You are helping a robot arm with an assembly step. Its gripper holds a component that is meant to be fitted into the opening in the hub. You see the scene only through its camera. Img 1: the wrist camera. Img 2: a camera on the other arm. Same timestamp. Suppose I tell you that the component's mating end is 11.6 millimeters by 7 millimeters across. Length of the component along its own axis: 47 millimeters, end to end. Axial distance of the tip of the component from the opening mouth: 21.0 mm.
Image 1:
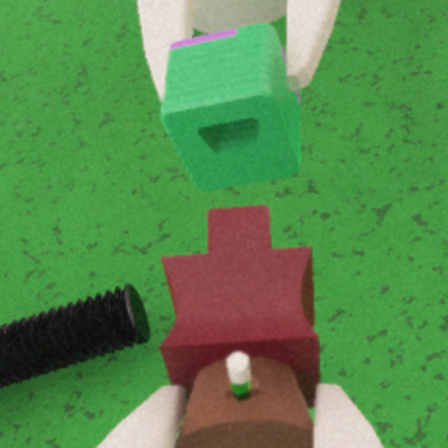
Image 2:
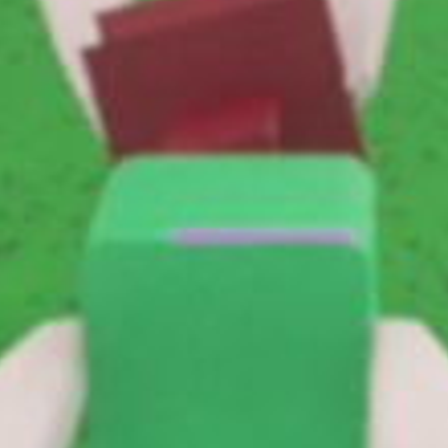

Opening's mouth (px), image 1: (232, 136)
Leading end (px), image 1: (239, 217)
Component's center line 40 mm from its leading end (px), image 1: (246, 410)
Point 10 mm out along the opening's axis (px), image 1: (229, 174)
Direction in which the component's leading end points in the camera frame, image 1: [-0.04, -0.86, 0.50]
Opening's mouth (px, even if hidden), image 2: (235, 260)
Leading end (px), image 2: (225, 178)
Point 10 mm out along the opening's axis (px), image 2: (243, 218)
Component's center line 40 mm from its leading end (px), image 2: (235, 79)
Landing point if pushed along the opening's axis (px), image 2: (207, 261)
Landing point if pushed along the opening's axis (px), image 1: (244, 135)
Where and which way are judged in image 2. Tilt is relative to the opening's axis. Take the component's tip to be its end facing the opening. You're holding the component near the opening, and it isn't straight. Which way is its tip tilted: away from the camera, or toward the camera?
toward
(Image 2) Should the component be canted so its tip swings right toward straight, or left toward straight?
Left
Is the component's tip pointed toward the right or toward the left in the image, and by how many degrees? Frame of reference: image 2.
Toward the right, 2.1°
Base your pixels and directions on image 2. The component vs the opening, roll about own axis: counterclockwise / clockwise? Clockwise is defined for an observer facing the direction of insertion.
Clockwise
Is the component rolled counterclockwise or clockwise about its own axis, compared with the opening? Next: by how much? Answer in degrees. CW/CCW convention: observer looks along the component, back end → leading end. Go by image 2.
Clockwise, 13.0°
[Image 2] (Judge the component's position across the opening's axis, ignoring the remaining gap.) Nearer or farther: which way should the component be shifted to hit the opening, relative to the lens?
Nearer
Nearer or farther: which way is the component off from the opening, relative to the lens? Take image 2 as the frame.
Farther
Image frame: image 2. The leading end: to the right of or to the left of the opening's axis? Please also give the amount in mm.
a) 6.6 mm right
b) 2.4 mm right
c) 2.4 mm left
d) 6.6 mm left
c
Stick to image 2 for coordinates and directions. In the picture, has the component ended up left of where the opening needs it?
Yes
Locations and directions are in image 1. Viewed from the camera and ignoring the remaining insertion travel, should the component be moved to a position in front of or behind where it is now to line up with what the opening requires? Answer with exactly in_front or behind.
behind
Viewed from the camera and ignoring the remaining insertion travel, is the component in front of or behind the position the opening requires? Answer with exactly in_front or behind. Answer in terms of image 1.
in_front
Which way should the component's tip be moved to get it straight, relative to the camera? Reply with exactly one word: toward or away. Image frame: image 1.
away
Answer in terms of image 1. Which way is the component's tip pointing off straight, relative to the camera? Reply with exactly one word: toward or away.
toward
